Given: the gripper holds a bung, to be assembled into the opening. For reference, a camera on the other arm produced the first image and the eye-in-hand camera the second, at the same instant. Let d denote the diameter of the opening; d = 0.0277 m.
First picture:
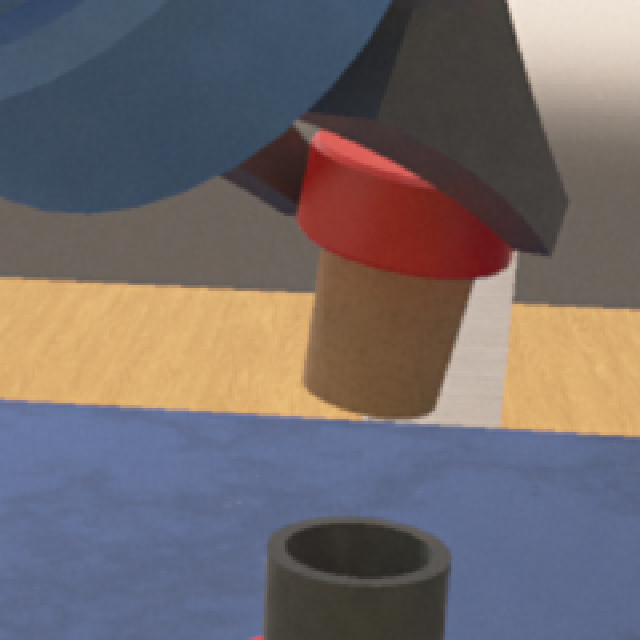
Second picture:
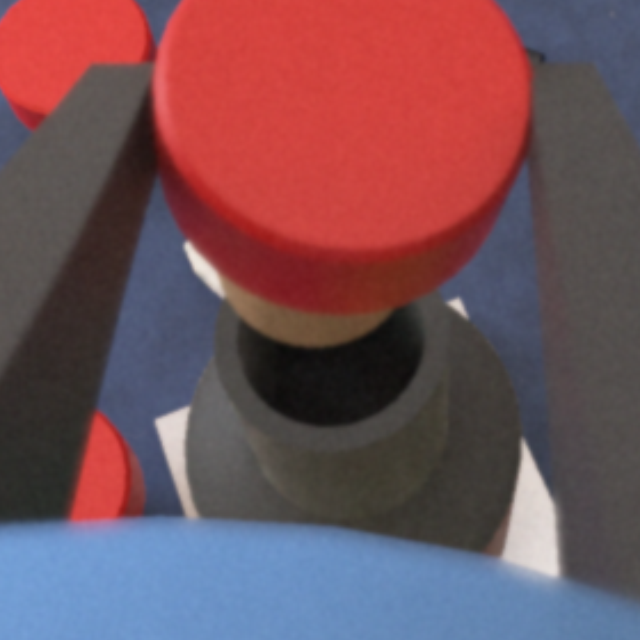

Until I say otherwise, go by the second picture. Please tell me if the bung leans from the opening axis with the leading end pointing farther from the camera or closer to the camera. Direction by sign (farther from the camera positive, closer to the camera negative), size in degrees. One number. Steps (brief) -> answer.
Leading end at (313, 252)
30 mm back along its center line: (336, 145)
If it were straight, that would be at (289, 142)
The difference has a component of 10.2 px closer to the camera
At about 8.25 px/mm, that's 10.2 / 8.25 = 1.2 mm
Its back end leans asin(1.2 / 30) = 2° that way, so its leading end points farther from the camera
=> 2

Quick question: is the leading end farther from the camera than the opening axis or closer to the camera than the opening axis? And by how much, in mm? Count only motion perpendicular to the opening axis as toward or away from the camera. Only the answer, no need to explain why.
closer, 0.1 mm

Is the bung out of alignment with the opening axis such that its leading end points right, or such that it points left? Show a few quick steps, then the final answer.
Leading end at (313, 252)
30 mm back along its center line: (336, 145)
If it were straight, that would be at (289, 142)
The difference has a component of 45.3 px right
At about 9.38 px/mm, that's 45.3 / 9.38 = 4.8 mm
Its back end leans asin(4.8 / 30) = 9° that way, so its leading end points left
=> left
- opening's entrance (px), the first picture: (358, 549)
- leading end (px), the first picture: (369, 391)
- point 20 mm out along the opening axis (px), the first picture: (365, 448)
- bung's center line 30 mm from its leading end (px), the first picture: (405, 232)
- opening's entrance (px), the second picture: (331, 334)
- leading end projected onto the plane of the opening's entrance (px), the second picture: (331, 334)
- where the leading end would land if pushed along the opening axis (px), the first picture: (358, 549)

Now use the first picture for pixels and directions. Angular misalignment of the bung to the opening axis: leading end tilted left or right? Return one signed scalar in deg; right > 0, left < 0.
-8

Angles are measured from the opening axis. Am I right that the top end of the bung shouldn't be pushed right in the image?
Yes
